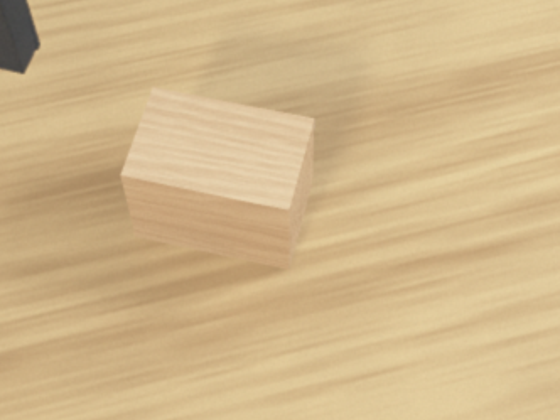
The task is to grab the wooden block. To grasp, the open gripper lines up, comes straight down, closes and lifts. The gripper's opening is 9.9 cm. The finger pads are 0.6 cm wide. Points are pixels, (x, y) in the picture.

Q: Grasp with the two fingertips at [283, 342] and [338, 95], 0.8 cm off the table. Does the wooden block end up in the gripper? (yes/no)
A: no
